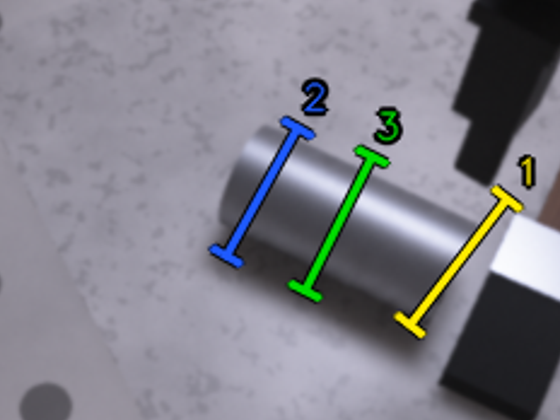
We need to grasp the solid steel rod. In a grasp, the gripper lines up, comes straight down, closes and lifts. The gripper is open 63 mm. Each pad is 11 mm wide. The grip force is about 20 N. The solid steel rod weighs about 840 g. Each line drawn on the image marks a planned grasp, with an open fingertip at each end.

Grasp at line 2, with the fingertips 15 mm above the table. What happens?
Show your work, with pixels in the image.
Open fingertips: (226, 256) and (297, 128)
Way in: clear.
The fingers overlap it by 26 mm from their tips.
Width at the pads: 40 mm
Once gripped, the pads press on it head-on.
Weight: about 840 g
Center of mass: (346, 223), 34 mm horizontally from the middle of where it's gripped
That's more twist than the pads can resist.
Answer: It swings in the fingers, since they grip too far from its center of mass.
